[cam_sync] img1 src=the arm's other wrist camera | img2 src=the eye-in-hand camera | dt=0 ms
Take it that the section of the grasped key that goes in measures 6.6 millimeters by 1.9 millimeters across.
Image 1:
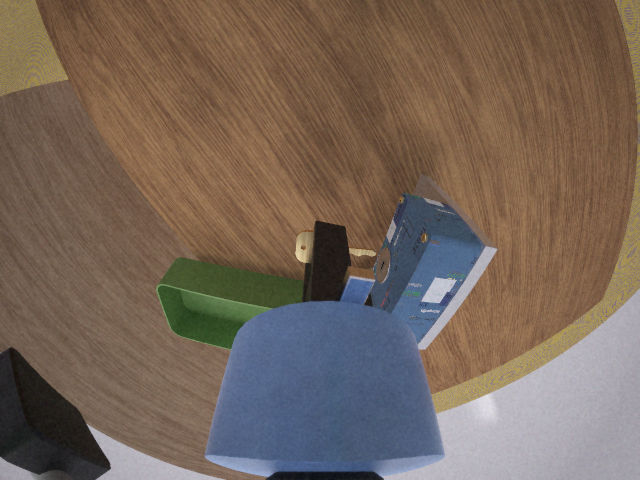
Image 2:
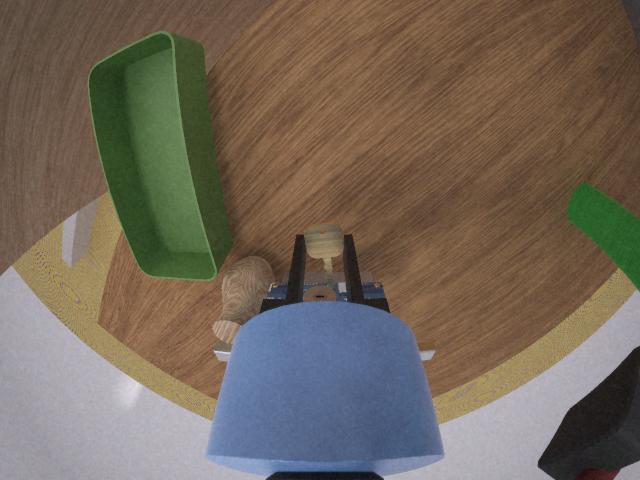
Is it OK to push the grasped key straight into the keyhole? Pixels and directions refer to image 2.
Not yet. Swing the grasped key's tail end 5 degrees right, pivoting on its leading end. Shift the grasped key 9.3 mm left. Then guide it straight in.
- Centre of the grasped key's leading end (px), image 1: [375, 253]
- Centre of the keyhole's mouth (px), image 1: [382, 265]
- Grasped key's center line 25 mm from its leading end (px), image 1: [342, 250]
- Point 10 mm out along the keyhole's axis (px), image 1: [370, 263]
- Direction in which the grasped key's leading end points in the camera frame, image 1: [0.99, 0.10, 0.03]
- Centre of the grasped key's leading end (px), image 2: [330, 288]
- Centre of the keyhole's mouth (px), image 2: [320, 296]
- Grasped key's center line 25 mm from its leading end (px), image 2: [327, 264]
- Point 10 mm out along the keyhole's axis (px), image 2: [319, 287]
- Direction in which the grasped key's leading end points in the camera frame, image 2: [0.13, 0.86, 0.50]
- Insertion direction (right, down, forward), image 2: [0.04, 0.85, 0.52]
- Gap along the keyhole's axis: 9.0 mm
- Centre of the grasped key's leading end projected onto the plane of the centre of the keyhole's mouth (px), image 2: [330, 296]
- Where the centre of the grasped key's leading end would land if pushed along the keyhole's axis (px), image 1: [386, 255]
